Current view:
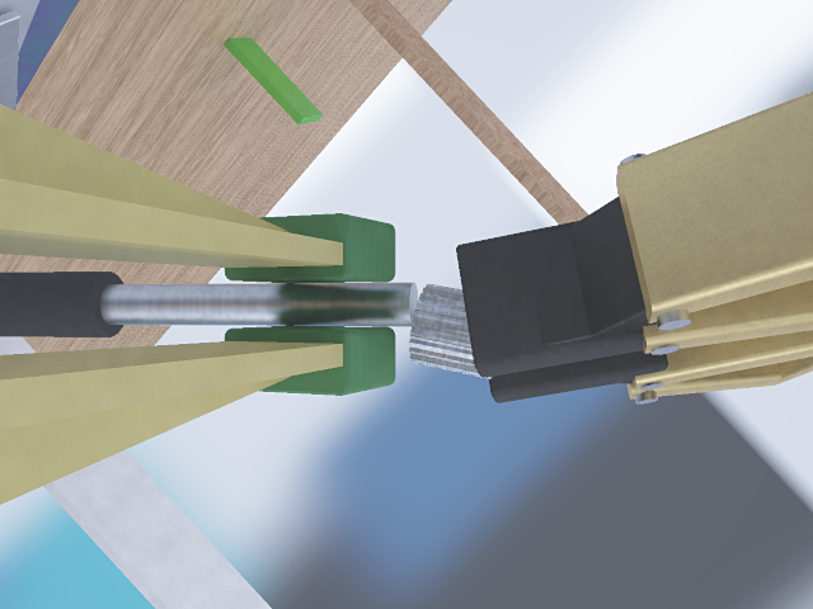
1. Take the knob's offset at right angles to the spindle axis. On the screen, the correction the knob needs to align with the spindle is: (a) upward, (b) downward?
(a) upward

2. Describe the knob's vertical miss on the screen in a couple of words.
Too far down

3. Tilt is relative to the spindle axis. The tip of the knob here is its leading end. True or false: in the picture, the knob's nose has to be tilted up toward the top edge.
False

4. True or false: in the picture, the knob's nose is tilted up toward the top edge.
True

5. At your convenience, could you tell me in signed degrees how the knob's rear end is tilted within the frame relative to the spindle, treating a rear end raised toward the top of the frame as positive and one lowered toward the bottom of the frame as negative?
-11°

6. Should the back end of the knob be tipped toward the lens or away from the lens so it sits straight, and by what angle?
Away from the lens, 3°
